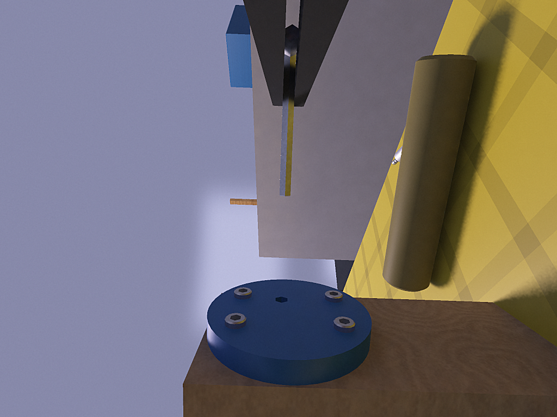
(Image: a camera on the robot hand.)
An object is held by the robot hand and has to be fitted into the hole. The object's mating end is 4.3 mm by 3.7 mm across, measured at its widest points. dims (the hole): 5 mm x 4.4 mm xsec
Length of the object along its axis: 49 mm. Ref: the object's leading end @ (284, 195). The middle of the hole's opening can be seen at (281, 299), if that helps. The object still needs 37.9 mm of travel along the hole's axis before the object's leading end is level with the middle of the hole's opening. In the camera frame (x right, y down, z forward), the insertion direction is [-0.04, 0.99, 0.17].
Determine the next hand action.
It's lined up and straight, so slide it straight in.
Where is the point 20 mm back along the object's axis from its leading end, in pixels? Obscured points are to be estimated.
(287, 136)
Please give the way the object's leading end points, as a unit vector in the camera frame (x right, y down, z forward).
[-0.03, 0.99, 0.16]
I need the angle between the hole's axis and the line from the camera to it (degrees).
65
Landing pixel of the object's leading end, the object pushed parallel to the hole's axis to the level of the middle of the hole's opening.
(280, 299)
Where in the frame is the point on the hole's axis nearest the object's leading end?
(285, 195)
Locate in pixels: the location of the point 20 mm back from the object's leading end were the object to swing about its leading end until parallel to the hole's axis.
(287, 136)
